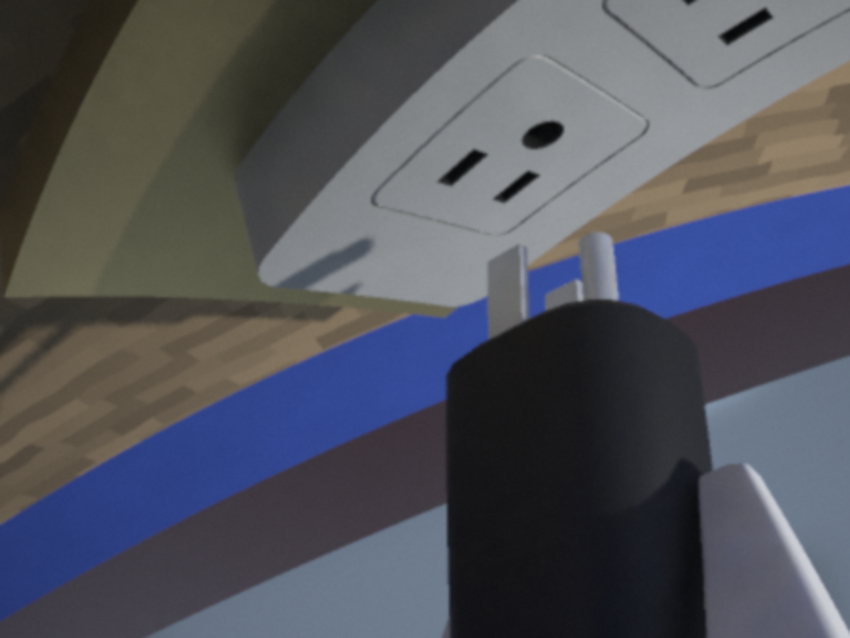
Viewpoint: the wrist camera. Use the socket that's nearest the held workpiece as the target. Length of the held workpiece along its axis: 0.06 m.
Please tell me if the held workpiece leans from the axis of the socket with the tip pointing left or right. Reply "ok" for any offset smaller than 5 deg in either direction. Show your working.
Tip at (562, 256)
50 mm back along its center line: (584, 595)
If it were straight, that would be at (698, 576)
The difference has a component of 107.4 px left
At about 7.8 px/mm, that's 107.4 / 7.8 = 13.8 mm
Its rear end leans asin(13.8 / 50) = 16° that way, so its tip points right
=> right
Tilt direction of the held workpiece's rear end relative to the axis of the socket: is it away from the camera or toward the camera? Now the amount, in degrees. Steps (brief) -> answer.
If it were straight, the held workpiece would be seen about 64° from end-on
It's seen about 53° from end-on
Its rear end leans 64 - 53 = 11° toward the camera, so its tip points away from the camera
=> toward, 11 deg
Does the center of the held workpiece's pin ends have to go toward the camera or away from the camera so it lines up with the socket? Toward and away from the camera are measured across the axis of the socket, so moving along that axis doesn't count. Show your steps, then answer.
Tip at (562, 256), socket at (514, 158)
Gap along the axis ≈ 17.6 mm
Pushed straight in, it lands at (521, 167)
Its miss has a component of 11.2 px away from the camera
Scale that way ≈ 3.54 px/mm
Offset = 11.2 / 3.54 = 3.2 mm
=> toward
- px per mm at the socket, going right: 6.7
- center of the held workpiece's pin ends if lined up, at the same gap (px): (556, 248)
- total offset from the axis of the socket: 3.2 mm
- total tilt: 20 deg
